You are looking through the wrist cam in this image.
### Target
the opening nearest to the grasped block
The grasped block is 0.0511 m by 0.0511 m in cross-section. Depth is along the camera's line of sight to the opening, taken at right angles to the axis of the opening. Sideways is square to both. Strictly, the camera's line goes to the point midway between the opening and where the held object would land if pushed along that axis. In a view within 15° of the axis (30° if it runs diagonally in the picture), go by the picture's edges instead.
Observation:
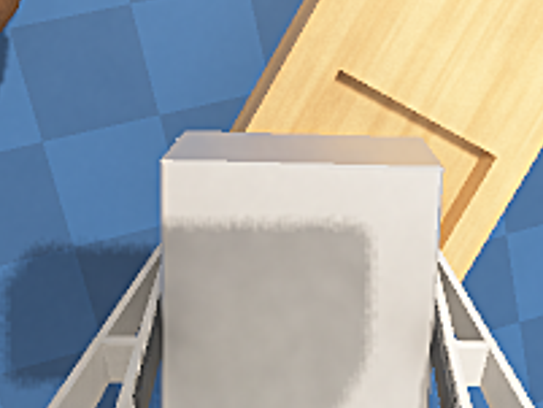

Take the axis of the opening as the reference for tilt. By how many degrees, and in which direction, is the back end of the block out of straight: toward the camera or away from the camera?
5°, toward the camera
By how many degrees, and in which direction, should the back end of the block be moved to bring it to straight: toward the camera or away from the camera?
5°, away from the camera
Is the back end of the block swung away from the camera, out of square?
No
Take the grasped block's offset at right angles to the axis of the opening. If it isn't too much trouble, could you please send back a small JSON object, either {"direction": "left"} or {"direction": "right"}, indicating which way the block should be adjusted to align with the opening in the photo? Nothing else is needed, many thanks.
{"direction": "right"}
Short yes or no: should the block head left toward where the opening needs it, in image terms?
No
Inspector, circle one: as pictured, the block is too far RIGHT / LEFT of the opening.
Left
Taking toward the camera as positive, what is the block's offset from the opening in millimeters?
10.1 mm
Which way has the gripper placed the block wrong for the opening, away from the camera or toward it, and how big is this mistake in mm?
Toward the camera, 10.1 mm.
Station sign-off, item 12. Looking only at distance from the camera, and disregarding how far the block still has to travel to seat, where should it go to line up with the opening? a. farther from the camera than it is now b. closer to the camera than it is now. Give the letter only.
a
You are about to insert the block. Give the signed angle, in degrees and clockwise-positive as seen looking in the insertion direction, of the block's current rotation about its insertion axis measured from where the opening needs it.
-28°
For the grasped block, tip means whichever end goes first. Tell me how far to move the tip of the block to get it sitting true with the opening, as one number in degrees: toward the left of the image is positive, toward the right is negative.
6°
